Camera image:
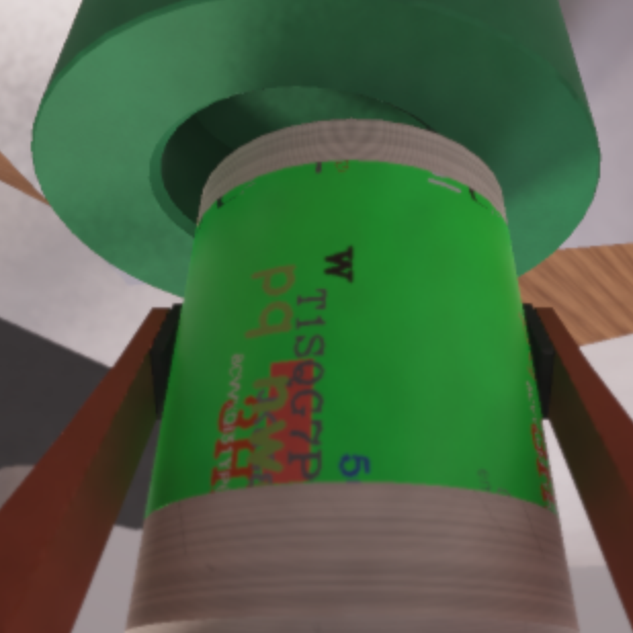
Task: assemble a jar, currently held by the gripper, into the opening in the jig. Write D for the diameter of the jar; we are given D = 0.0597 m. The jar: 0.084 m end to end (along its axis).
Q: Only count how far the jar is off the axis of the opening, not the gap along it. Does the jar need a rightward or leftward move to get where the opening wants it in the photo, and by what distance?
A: Leftward, 9.4 mm
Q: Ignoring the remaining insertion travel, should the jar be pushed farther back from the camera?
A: Yes.
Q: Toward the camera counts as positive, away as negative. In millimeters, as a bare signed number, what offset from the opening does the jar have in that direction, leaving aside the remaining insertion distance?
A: 5.4
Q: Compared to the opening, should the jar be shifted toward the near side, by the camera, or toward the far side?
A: Toward the far side, 5.4 mm.
